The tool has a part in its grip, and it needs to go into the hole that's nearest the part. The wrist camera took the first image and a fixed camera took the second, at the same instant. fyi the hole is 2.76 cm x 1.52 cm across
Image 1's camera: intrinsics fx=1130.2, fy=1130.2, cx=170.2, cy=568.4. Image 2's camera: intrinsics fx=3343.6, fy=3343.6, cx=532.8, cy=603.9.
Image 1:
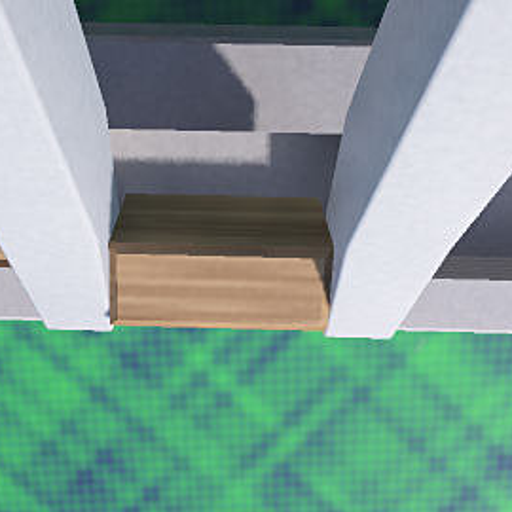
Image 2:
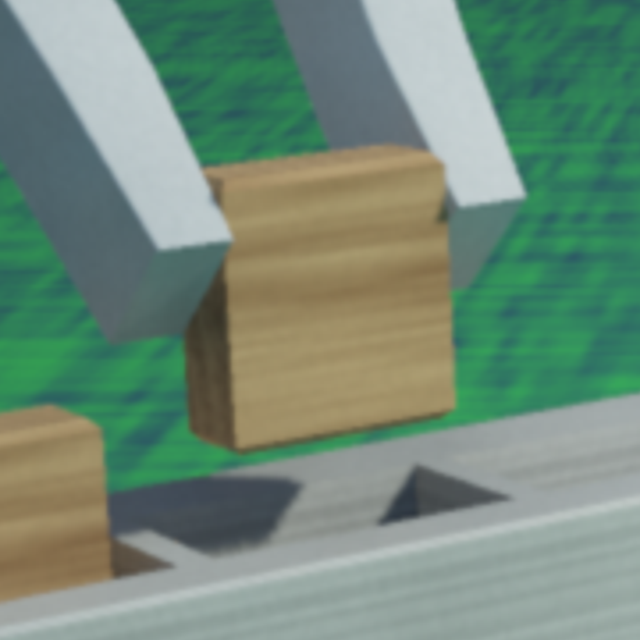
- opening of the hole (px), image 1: x=222, y=204
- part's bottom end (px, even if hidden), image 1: x=221, y=230
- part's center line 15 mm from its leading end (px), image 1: x=220, y=270
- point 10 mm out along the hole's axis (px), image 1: x=222, y=226
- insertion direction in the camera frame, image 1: [0.05, -0.51, 0.86]
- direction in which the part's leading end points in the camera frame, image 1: [0.05, -0.50, 0.86]
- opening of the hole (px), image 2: x=320, y=509
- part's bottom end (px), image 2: x=323, y=429
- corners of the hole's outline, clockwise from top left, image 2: x=122, y=519, x=415, y=463, x=516, y=498, x=215, y=559
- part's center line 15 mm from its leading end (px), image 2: x=314, y=242
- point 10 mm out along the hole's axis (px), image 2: x=314, y=387
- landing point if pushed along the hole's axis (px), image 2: x=327, y=512
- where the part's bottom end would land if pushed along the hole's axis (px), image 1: x=222, y=215

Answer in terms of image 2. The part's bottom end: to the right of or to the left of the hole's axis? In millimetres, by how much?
0.6 mm right

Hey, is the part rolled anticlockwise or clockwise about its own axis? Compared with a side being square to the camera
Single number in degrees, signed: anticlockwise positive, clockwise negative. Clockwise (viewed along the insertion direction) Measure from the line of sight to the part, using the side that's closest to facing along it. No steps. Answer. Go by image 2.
+30

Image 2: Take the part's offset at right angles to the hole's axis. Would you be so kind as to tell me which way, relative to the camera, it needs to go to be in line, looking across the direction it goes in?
Away from the camera

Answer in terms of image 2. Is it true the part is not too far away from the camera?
Yes

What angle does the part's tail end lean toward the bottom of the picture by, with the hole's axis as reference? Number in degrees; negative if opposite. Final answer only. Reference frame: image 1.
0
